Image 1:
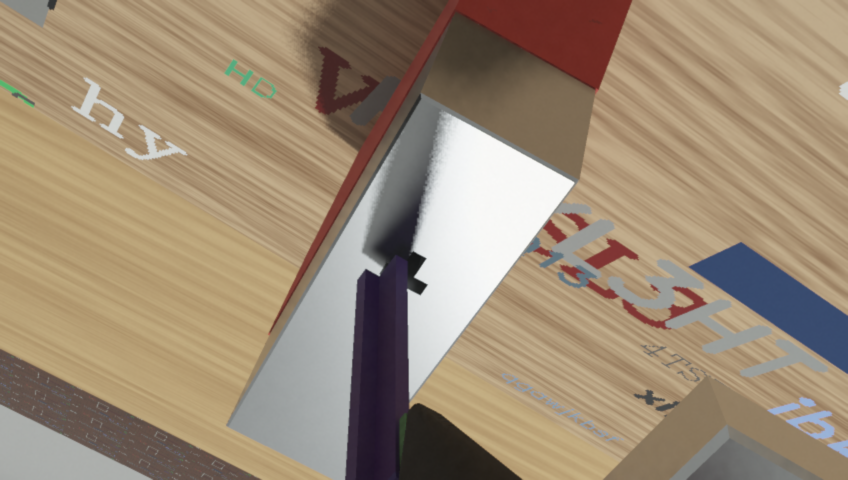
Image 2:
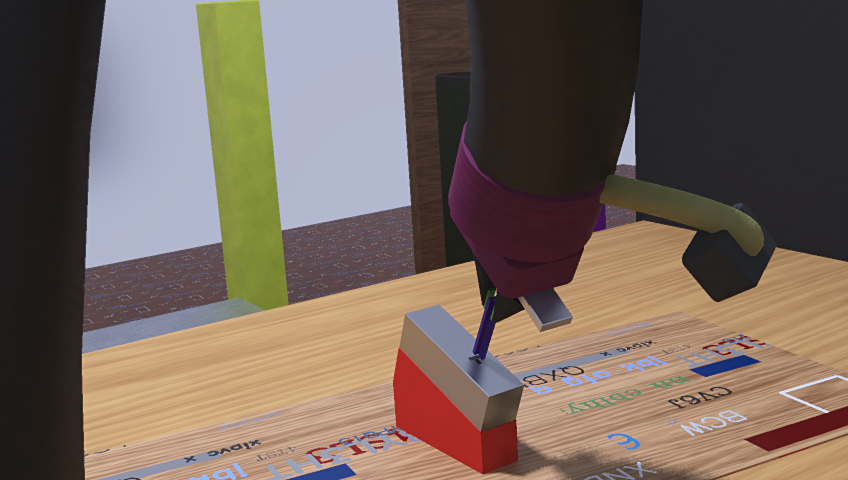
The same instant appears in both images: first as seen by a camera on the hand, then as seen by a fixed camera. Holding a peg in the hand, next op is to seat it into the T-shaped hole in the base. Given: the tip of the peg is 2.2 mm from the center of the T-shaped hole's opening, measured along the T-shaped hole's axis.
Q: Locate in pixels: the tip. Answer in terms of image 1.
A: (388, 273)
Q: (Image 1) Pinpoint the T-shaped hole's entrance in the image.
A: (409, 270)
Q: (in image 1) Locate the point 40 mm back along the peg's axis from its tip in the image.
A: (386, 443)
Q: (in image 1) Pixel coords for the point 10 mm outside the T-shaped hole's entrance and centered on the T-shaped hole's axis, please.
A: (395, 311)
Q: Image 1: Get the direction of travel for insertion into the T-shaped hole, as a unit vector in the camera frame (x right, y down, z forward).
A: [0.22, -0.60, 0.77]
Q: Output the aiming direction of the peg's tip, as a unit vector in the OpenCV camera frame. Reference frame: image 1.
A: [-0.02, -0.51, 0.86]
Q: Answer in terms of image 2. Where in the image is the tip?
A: (480, 355)
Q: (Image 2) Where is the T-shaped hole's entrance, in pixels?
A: (476, 360)
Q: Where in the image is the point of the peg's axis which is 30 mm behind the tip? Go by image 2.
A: (490, 322)
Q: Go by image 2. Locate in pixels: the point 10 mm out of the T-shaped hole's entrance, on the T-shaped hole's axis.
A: (479, 346)
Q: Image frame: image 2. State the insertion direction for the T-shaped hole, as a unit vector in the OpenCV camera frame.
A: [-0.15, 0.85, 0.51]
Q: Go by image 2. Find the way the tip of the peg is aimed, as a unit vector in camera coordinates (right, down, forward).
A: [-0.14, 0.68, 0.72]
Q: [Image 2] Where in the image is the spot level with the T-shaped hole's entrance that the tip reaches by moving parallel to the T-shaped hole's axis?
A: (479, 358)
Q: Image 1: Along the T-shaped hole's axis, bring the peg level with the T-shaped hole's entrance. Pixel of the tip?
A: (392, 264)
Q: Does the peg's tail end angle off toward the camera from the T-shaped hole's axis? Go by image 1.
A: Yes
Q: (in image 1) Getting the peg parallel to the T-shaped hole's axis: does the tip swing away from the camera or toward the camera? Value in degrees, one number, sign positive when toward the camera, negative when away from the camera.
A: 11
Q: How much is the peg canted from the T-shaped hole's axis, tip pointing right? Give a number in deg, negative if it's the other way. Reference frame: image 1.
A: -11
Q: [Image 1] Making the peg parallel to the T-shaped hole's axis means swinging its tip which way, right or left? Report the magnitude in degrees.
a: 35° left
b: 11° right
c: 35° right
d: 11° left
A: b
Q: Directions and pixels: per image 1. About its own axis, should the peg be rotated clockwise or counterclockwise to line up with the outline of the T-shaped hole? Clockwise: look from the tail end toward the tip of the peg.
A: Counterclockwise
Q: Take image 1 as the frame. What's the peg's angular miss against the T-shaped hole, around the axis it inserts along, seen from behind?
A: 7 degrees clockwise
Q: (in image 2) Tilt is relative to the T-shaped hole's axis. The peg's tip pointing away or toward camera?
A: away
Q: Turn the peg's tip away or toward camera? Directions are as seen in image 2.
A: toward
